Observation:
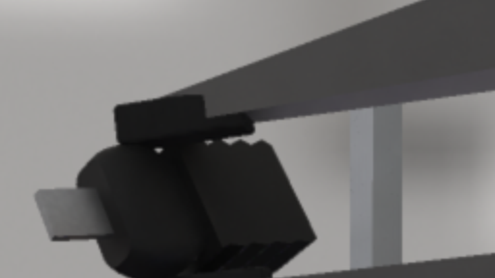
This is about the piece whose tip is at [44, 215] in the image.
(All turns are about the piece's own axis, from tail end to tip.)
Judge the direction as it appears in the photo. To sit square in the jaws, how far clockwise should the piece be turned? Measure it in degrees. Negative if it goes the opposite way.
24
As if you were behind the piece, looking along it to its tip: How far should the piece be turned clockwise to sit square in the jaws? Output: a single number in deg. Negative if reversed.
-24
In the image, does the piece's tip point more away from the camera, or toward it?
Toward
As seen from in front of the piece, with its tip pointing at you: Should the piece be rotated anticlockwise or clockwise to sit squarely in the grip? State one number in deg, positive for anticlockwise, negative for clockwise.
-24
